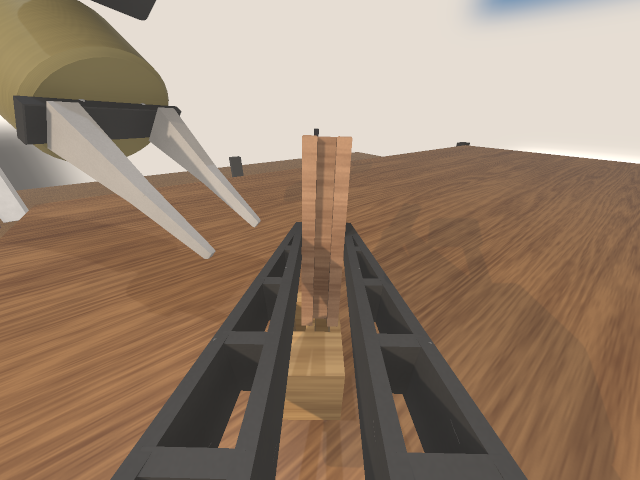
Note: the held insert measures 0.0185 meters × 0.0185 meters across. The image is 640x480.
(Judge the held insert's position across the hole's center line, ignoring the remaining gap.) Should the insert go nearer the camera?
No
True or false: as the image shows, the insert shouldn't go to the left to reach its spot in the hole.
False
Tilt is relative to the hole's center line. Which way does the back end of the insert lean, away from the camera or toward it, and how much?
Away from the camera, 8 degrees.
